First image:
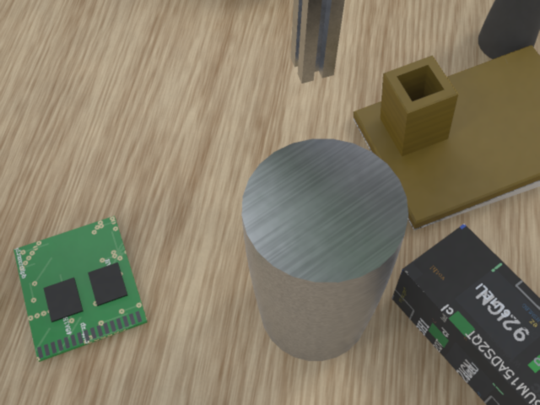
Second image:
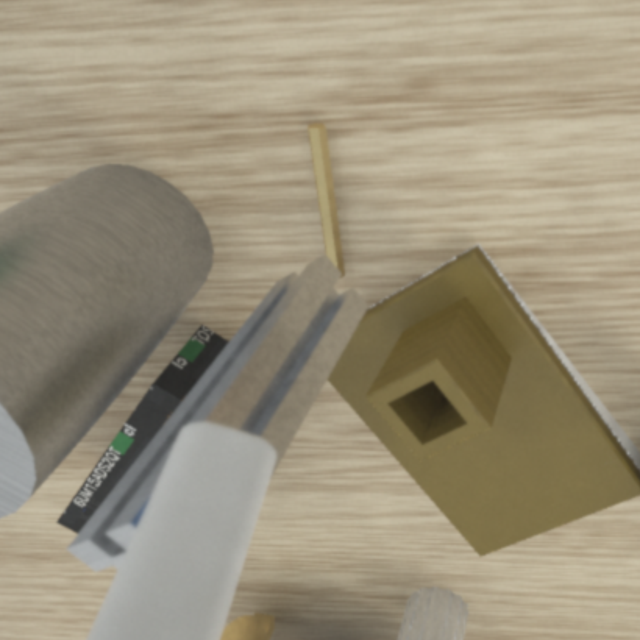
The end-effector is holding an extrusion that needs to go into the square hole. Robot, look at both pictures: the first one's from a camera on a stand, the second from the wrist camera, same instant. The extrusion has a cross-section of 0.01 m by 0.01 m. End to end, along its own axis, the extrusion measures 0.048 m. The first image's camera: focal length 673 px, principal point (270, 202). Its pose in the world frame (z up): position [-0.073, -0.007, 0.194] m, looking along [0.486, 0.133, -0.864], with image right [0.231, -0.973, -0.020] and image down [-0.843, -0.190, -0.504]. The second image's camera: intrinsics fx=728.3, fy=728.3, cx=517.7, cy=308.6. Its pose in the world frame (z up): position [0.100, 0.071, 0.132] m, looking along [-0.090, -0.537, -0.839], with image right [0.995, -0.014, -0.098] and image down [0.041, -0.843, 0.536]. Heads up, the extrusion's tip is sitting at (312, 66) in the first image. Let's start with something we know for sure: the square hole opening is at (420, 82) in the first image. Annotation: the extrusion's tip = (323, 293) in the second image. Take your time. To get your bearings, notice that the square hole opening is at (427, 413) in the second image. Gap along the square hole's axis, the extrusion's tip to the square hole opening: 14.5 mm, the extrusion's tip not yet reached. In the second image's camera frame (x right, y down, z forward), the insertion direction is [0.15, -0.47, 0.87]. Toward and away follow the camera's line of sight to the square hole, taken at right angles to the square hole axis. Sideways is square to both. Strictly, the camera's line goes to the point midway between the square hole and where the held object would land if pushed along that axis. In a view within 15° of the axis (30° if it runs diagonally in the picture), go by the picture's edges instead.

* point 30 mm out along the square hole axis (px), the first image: (430, 13)
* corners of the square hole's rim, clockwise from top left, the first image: (396, 76), (428, 64), (444, 89), (412, 101)
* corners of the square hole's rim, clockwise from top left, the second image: (387, 403), (432, 380), (467, 423), (422, 445)
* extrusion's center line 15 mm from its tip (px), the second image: (281, 355)
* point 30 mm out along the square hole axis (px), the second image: (375, 532)
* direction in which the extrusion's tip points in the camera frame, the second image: [0.15, -0.57, 0.81]
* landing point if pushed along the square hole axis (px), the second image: (356, 254)
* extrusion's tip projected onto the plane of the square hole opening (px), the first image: (314, 96)
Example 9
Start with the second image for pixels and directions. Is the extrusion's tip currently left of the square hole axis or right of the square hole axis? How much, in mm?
24.7 mm left
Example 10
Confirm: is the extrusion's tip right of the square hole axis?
no
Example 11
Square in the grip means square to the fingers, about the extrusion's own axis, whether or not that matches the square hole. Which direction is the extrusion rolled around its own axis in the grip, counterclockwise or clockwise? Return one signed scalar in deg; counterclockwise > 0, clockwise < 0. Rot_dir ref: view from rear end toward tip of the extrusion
-28
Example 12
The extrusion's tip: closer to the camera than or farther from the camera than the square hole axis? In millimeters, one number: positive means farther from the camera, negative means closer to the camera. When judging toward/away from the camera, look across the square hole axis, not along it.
-22.0
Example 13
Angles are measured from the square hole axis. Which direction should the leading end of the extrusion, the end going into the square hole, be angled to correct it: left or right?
right
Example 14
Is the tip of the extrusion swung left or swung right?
It's swung left.
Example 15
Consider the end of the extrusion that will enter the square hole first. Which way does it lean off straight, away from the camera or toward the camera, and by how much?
Toward the camera, 6°
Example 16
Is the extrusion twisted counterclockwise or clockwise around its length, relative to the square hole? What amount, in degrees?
2 degrees clockwise
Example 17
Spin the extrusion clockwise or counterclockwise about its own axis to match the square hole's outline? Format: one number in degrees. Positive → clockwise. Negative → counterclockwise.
-2
